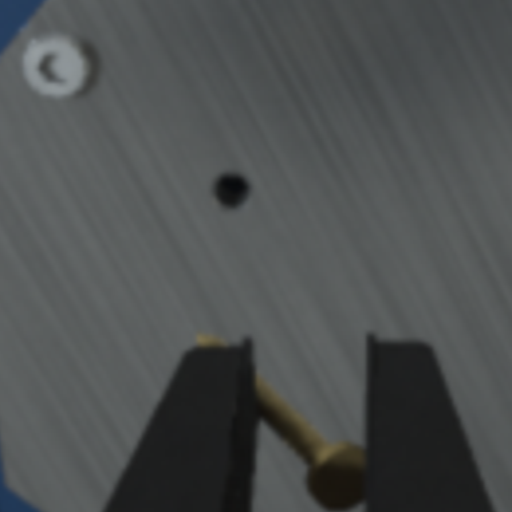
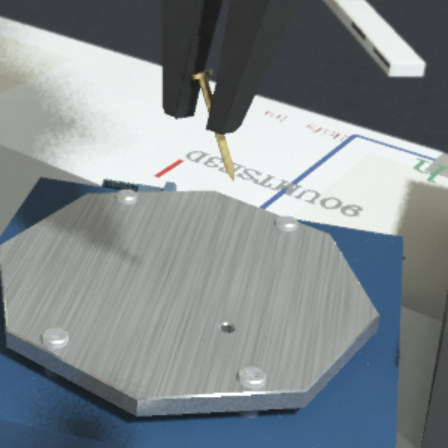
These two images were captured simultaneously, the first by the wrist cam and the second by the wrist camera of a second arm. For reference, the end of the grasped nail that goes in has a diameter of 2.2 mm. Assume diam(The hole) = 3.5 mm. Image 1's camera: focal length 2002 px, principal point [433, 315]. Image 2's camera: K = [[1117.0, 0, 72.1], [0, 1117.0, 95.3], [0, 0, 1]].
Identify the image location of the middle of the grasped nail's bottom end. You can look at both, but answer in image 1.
[197, 334]

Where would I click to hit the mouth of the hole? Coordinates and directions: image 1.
[232, 192]

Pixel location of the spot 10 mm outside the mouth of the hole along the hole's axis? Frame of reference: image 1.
[223, 227]

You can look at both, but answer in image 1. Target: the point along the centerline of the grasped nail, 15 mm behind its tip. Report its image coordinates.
[275, 412]

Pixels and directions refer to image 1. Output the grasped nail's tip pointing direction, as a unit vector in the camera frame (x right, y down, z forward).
[-0.47, -0.36, 0.81]

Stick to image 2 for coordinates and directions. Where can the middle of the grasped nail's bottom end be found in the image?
[233, 181]

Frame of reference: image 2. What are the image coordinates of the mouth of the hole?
[227, 327]

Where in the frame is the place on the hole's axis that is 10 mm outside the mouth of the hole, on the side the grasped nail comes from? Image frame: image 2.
[231, 293]

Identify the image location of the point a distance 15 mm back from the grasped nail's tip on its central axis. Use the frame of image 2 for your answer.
[215, 119]

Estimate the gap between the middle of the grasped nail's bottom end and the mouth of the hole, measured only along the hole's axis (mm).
41.6

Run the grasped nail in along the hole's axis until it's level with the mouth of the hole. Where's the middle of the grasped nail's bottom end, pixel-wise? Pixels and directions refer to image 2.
[218, 330]

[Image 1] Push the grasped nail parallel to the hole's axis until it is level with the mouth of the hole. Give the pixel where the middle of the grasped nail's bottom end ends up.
[239, 166]

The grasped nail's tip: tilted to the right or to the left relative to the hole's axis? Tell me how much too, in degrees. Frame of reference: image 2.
22° right

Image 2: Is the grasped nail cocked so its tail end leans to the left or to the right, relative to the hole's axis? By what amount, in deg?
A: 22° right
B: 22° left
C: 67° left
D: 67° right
B

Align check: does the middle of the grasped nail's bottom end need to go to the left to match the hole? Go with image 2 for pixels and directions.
no

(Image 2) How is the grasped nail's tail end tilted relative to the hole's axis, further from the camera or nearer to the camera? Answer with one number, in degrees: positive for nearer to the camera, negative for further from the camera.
-16

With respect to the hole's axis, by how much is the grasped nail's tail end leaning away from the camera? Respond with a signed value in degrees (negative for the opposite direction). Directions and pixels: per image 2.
16

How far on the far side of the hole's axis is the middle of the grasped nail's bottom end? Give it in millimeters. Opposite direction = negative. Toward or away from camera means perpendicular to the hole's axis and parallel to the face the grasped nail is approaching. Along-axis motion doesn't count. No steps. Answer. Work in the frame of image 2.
-1.8

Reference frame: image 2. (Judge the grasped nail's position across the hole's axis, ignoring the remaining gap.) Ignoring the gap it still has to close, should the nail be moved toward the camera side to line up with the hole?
No

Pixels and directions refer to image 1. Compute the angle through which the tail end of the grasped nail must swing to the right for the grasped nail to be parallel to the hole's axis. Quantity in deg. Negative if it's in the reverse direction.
-26

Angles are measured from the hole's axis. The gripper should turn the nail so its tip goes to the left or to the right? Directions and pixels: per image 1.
So the tip goes to the right.
